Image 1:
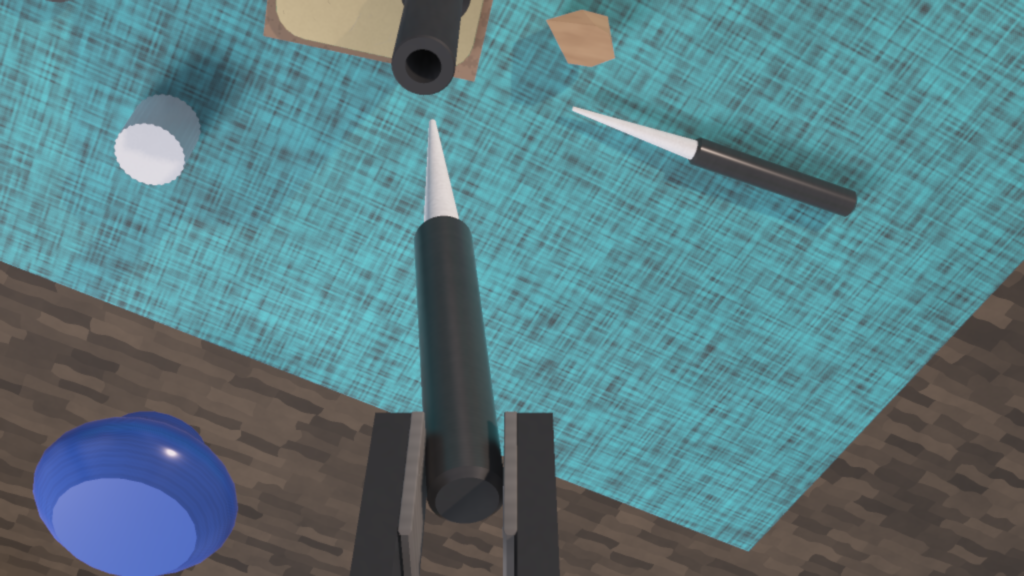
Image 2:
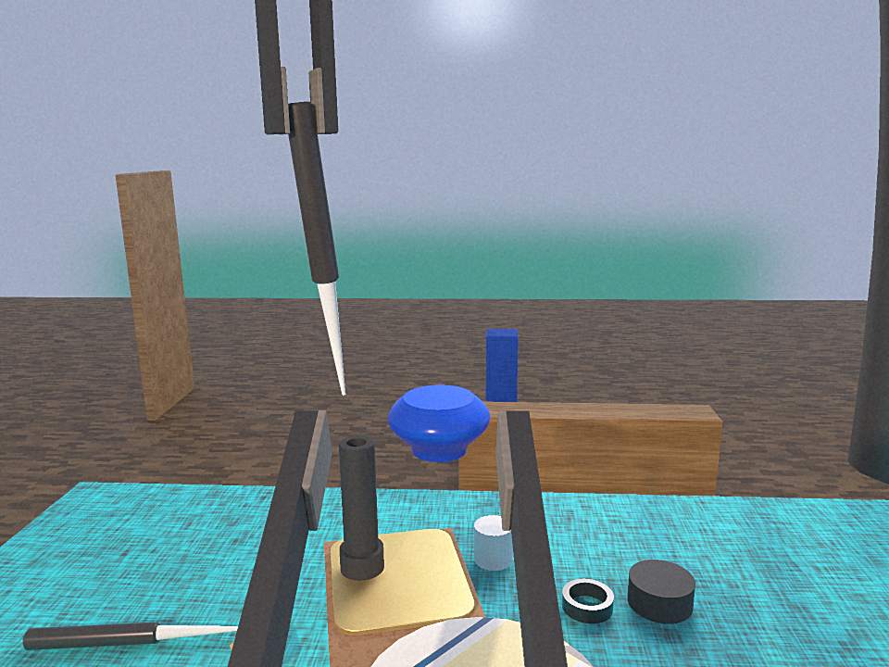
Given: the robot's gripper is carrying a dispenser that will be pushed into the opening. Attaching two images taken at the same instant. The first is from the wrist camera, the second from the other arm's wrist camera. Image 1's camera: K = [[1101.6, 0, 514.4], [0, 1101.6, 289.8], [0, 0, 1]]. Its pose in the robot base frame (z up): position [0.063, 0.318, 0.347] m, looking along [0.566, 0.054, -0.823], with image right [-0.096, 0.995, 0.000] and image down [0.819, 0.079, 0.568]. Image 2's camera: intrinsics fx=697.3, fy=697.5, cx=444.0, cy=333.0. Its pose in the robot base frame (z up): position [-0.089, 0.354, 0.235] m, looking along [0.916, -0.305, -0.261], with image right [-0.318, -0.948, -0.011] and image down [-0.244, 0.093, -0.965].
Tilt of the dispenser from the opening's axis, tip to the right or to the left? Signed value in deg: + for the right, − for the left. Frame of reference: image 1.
-6
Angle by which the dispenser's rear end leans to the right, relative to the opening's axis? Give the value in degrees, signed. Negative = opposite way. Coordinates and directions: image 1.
+6
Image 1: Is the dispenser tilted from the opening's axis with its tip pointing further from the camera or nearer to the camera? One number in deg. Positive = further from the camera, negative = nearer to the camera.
+1
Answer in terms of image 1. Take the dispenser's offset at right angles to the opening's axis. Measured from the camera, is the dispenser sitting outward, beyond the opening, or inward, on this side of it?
Outward
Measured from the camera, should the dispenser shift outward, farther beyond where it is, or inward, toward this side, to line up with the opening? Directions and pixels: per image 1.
Inward
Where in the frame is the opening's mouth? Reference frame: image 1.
(423, 66)
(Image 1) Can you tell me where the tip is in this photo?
(432, 122)
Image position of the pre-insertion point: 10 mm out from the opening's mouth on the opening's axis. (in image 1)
(419, 85)
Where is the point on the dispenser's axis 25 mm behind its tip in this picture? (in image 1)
(437, 181)
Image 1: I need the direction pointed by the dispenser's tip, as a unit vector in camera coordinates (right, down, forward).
[-0.10, -0.56, 0.82]
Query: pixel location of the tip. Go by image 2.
(343, 394)
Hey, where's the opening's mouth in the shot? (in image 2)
(356, 442)
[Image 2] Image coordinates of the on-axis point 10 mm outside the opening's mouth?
(355, 418)
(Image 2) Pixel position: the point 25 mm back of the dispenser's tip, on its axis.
(334, 332)
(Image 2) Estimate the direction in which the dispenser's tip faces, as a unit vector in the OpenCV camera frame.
[0.10, 0.95, 0.30]
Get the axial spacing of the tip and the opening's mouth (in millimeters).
19.1
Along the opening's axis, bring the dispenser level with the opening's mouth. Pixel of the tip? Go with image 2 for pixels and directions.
(346, 439)
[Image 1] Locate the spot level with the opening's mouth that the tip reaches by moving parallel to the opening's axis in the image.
(437, 83)
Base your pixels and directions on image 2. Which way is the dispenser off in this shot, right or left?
It's off to the left.
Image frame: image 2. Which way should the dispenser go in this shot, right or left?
It should go right.
